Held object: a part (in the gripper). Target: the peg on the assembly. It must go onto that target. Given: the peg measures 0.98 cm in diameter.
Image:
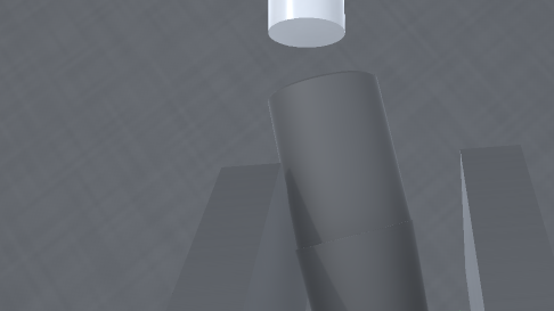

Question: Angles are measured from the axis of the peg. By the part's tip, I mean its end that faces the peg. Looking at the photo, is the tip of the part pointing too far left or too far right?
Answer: It's pointing too far left.

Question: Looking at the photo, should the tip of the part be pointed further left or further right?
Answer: It should be pointed further right.

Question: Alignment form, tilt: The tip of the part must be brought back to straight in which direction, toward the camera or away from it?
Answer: The tip must be brought back 4° away from the camera.

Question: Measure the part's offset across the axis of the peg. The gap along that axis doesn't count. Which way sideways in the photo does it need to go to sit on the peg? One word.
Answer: left

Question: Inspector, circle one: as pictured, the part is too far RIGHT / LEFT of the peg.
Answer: Right

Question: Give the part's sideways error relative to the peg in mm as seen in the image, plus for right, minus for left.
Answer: +1.9 mm

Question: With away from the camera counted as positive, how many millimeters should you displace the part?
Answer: -4.4 mm

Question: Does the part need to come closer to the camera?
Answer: Yes.

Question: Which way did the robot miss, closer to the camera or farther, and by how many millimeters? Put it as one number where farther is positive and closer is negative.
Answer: +4.4 mm
